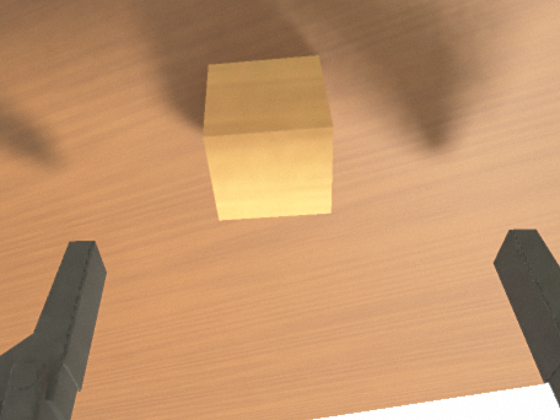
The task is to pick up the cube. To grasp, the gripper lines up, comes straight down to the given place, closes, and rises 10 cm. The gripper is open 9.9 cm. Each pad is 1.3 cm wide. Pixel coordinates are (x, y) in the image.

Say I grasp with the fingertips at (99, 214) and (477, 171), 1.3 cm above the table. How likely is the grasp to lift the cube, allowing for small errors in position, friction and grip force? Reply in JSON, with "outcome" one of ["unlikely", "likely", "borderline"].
{"outcome": "borderline"}
